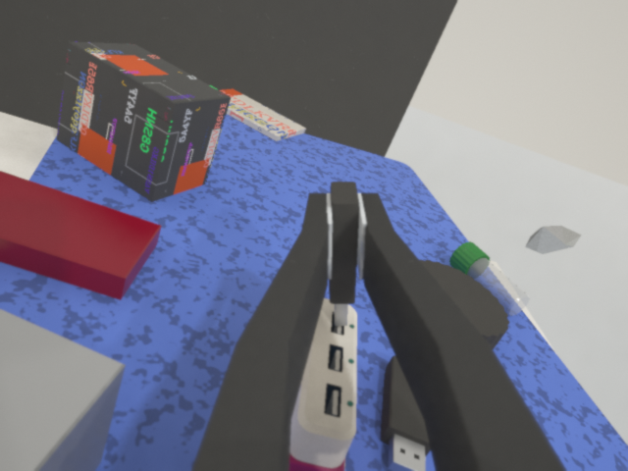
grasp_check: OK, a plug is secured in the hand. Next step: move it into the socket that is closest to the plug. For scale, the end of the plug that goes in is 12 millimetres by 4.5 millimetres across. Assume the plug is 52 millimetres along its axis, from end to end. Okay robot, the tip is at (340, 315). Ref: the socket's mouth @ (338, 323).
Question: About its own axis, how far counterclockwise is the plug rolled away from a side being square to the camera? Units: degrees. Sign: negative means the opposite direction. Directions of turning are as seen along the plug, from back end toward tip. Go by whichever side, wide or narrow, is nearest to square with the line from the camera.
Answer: 4

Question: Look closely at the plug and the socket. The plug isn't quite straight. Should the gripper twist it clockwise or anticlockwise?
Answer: clockwise

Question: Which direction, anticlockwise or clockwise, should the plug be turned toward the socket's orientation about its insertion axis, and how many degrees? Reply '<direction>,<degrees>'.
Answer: clockwise,5

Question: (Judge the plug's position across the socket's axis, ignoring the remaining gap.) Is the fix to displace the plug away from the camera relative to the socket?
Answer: No

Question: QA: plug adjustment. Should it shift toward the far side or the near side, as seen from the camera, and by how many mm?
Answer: Near side, 4 mm

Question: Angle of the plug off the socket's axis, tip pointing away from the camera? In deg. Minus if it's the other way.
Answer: 5

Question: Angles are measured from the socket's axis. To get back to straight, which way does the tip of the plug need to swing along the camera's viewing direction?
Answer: Toward the camera

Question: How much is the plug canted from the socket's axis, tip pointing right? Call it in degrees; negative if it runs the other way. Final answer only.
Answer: 14

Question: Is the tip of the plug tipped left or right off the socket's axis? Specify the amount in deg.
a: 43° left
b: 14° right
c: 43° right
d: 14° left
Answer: b
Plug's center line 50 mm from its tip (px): (344, 196)
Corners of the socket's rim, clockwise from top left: (332, 311), (345, 314), (344, 335), (330, 332)
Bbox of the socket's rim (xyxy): [330, 311, 345, 335]
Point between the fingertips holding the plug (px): (342, 219)
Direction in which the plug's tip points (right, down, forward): [0.00, 0.87, 0.50]
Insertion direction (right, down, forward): [-0.25, 0.85, 0.47]
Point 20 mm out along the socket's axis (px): (353, 280)

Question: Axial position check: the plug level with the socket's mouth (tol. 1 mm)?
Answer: Yes
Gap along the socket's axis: 1 mm
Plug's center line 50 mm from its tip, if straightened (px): (382, 200)
